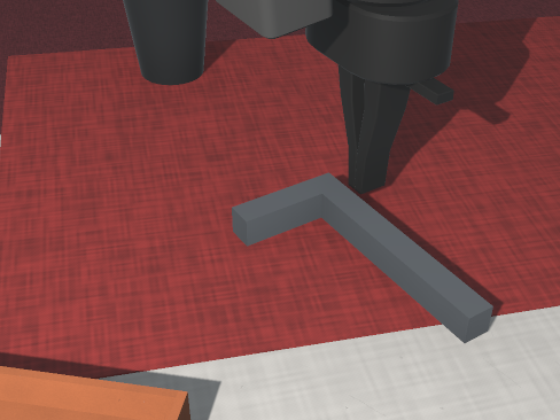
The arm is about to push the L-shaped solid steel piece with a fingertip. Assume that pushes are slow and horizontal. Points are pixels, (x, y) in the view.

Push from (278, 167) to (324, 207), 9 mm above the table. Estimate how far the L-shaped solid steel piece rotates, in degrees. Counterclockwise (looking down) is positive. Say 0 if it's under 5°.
0
